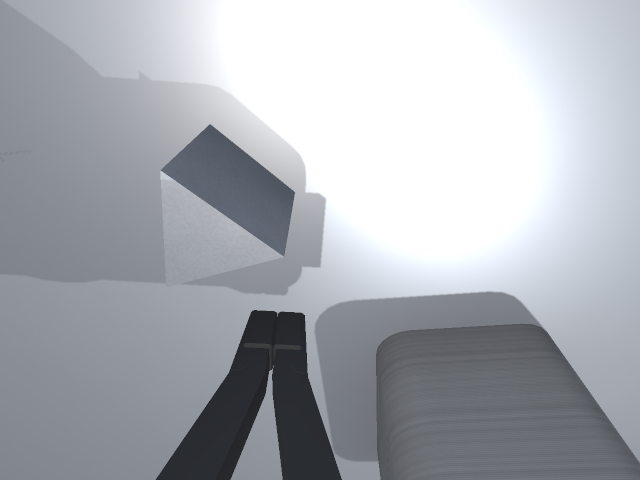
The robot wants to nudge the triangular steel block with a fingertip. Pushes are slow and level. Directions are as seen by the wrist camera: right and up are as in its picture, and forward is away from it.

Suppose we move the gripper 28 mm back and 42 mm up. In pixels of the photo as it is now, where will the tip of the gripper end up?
(266, 195)

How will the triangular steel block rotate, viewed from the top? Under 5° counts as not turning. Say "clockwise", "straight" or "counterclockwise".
counterclockwise
